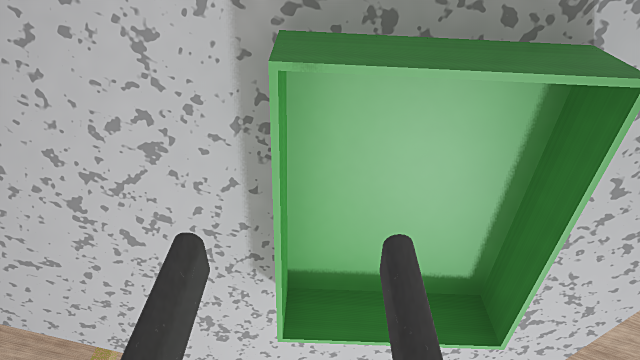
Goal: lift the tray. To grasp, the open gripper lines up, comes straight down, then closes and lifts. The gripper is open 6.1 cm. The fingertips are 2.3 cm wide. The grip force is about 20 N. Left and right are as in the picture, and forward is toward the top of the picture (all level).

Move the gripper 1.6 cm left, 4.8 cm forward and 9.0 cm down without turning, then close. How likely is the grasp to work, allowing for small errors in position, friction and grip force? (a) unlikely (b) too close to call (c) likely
a

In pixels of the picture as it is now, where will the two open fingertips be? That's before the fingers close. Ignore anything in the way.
[204, 40] and [333, 41]

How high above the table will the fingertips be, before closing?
2.9 cm

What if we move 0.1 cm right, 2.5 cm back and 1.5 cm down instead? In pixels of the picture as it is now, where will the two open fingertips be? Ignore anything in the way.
[230, 267] and [374, 269]

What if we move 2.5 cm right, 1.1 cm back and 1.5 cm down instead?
[283, 244] and [435, 245]

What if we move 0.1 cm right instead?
[211, 252] and [383, 253]

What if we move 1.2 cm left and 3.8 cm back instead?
[194, 317] and [342, 318]

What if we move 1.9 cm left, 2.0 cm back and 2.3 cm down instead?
[184, 245] and [325, 246]

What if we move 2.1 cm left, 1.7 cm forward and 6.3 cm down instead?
[189, 125] and [322, 125]

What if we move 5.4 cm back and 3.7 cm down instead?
[243, 273] and [362, 274]

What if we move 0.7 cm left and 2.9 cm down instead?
[208, 201] and [355, 202]
